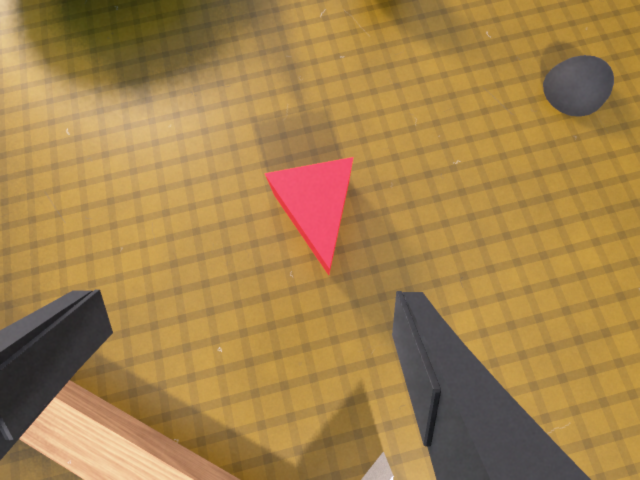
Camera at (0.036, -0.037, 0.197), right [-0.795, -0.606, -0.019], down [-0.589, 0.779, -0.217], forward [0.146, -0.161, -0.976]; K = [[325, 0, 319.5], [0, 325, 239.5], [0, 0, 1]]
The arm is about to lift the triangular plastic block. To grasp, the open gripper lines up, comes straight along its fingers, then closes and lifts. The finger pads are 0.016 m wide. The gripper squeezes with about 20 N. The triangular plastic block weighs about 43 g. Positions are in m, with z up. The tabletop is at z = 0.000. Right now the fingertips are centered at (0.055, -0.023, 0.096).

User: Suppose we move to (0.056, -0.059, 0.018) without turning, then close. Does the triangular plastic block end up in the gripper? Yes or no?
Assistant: Yes

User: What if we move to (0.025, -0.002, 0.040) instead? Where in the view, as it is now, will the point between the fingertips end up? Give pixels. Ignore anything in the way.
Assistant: (298, 390)

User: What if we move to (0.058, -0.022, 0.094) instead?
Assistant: (240, 307)

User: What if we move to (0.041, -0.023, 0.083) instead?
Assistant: (287, 336)

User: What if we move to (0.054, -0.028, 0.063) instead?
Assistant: (275, 303)
